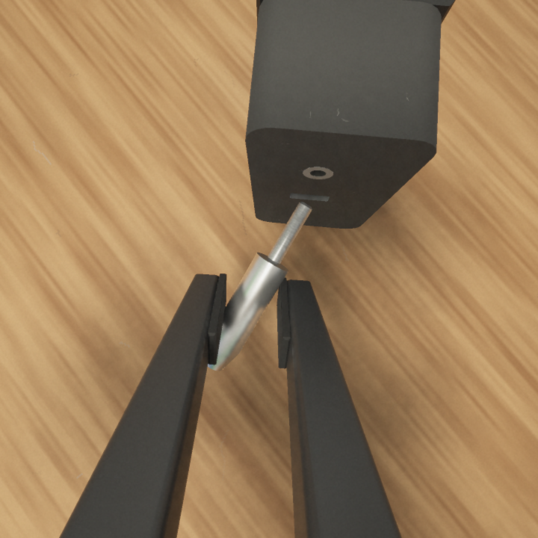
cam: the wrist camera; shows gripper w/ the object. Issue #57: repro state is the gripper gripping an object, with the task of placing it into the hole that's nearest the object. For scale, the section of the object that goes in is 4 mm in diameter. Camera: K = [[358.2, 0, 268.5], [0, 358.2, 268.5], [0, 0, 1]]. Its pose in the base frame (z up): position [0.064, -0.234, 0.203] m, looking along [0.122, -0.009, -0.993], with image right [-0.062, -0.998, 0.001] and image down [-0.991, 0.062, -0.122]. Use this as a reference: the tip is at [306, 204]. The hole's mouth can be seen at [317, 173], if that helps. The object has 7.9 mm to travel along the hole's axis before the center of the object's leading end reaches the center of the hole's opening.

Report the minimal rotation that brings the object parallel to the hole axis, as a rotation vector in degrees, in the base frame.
[2, 16, 25]
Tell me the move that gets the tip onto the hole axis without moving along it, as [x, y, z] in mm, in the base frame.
[-0.3, -2.1, 2.4]
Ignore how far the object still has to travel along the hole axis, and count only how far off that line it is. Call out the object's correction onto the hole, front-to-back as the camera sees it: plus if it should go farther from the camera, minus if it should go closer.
-2.2 mm
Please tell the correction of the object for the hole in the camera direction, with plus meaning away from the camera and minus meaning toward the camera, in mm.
-2.2 mm
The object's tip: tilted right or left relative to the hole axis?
Right
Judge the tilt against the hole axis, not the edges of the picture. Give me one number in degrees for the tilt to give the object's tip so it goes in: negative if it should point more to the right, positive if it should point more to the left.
+27°
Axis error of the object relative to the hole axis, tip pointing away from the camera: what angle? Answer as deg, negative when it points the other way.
-15
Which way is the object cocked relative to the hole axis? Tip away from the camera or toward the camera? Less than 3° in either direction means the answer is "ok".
Toward
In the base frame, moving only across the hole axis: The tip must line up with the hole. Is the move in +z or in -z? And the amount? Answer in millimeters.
+z, 2.4 mm
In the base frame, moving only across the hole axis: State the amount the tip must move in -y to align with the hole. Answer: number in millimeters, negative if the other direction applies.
2.1
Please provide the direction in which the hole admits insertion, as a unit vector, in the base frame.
[0.99, -0.15, 0.00]
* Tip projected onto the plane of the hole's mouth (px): [309, 176]
